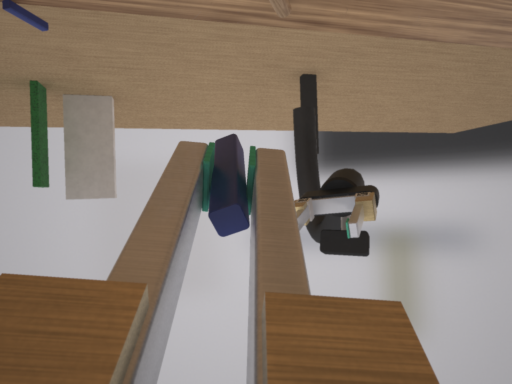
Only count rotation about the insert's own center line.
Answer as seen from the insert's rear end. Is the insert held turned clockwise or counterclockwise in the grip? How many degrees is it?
counterclockwise, 26°

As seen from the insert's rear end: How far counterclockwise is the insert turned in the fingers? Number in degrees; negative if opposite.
26

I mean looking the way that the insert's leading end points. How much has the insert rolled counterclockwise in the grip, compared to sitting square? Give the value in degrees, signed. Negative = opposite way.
26
